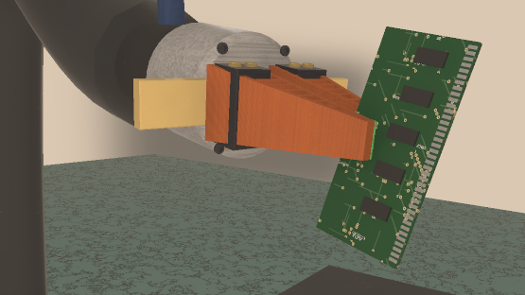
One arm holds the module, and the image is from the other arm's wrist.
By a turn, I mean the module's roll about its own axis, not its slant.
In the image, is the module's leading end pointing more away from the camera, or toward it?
Toward
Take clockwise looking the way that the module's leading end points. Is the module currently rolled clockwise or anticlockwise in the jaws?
Anticlockwise
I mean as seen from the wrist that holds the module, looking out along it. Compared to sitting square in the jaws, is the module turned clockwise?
No
